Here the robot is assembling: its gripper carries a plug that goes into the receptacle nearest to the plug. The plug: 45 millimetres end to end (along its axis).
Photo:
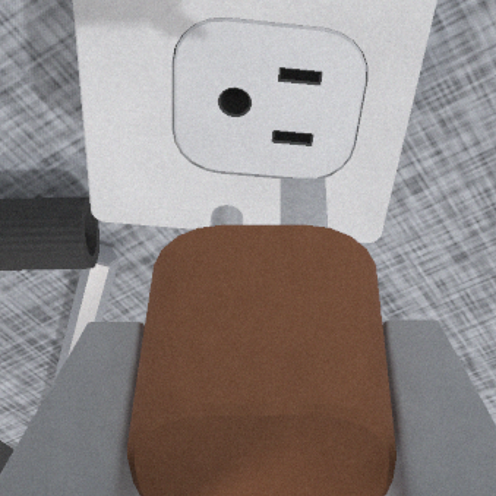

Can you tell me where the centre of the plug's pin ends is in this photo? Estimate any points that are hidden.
(267, 215)
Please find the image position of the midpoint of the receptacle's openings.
(267, 105)
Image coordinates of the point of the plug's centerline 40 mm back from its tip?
(263, 436)
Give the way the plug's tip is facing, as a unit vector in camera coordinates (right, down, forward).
[-0.02, -0.74, 0.67]
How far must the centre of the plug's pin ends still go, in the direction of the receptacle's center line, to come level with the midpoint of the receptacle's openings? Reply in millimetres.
36.2 mm
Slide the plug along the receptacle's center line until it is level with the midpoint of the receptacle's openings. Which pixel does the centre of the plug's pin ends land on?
(271, 82)
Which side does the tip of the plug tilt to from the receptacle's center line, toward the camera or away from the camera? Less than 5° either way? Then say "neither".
neither
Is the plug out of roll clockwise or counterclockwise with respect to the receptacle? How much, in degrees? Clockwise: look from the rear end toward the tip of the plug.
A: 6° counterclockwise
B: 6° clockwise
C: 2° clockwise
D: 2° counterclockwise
A
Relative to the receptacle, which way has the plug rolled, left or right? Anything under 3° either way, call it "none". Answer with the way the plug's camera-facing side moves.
Left
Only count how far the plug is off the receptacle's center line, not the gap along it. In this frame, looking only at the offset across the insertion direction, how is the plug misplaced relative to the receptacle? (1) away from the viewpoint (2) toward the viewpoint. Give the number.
2
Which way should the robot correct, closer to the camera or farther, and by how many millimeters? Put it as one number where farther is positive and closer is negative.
+4.7 mm
